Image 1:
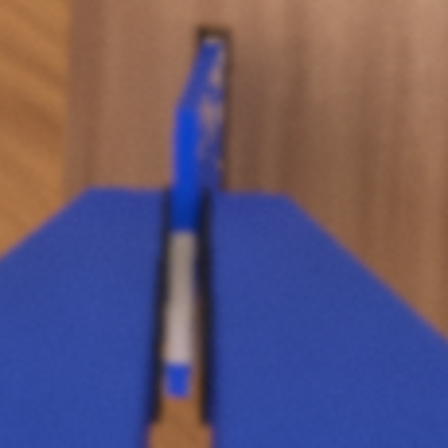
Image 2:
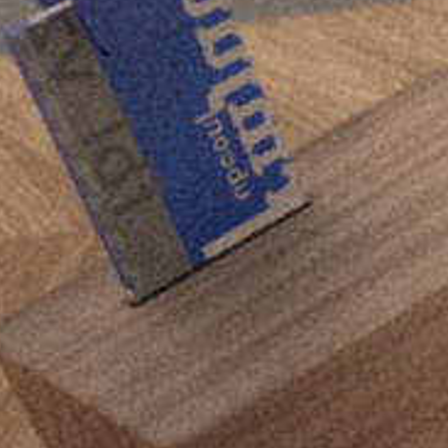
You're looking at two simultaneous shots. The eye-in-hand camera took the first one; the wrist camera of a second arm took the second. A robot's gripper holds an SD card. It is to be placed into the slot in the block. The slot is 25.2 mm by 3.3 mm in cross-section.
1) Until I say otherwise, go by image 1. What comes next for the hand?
It's lined up and straight, so slide it straight in.
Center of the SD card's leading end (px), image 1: (211, 146)
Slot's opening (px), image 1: (209, 142)
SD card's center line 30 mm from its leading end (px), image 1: (184, 244)
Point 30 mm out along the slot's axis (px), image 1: (183, 239)
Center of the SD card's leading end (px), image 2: (220, 249)
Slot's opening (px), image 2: (223, 248)
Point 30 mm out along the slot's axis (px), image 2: (113, 2)
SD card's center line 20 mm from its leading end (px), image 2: (148, 89)
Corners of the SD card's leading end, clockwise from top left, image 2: (129, 299), (299, 199), (308, 201), (136, 302)
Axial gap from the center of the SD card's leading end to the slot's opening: 0.000 m
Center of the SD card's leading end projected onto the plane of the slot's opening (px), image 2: (220, 251)
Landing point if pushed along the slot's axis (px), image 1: (211, 146)
